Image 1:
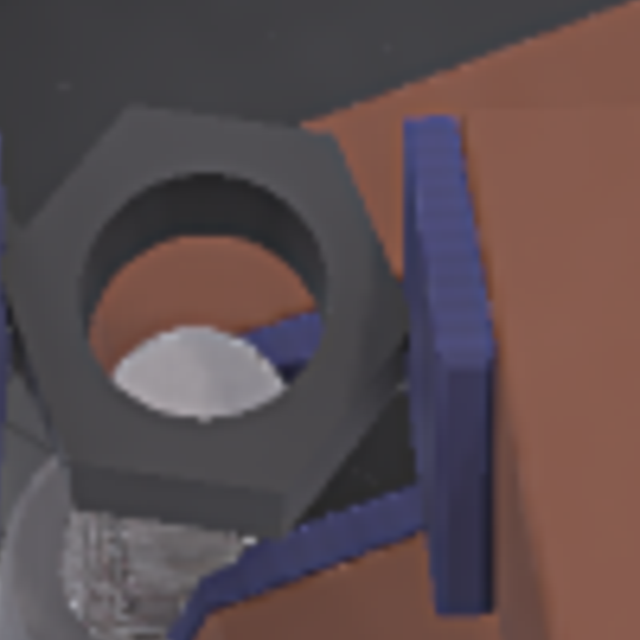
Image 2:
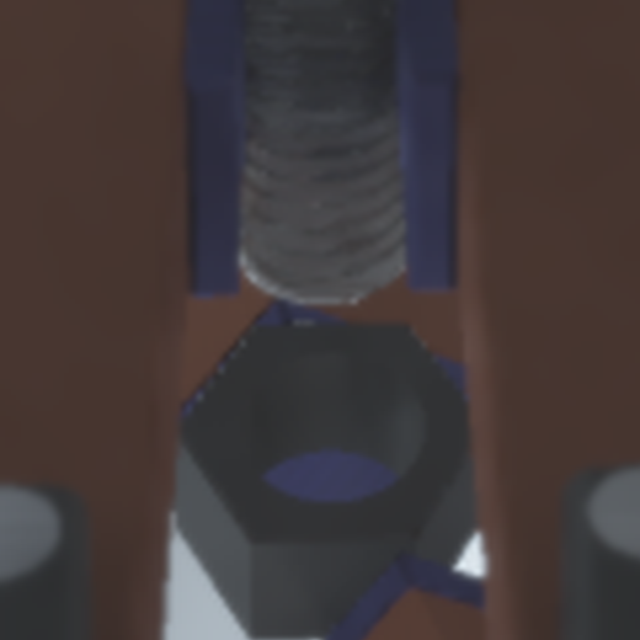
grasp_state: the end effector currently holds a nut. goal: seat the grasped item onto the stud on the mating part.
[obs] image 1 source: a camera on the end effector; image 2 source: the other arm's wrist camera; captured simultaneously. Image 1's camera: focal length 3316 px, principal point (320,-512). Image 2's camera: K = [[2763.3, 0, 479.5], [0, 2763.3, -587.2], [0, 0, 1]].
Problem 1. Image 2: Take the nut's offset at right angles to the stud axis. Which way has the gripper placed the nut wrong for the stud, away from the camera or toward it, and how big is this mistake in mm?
Away from the camera, 1.3 mm.
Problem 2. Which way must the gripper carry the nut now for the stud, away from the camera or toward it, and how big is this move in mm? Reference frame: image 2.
Toward the camera, 1.3 mm.
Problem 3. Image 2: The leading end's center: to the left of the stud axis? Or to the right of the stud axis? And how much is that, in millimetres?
right, 0.4 mm
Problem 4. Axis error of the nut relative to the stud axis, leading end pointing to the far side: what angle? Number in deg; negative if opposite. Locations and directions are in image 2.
-7
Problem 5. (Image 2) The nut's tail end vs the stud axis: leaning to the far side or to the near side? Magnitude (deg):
far side, 7°
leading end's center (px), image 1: (206,350)
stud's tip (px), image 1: (197,422)
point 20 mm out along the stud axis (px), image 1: (245,288)
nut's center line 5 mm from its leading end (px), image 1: (205,317)
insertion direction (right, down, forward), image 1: [-0.14, 0.53, 0.83]
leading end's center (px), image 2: (332,425)
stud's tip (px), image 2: (324,250)
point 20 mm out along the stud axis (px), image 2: (326,525)
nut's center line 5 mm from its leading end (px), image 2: (330,484)
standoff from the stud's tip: 13.7 mm
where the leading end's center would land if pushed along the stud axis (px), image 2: (330,234)
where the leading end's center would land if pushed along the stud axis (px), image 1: (176,438)
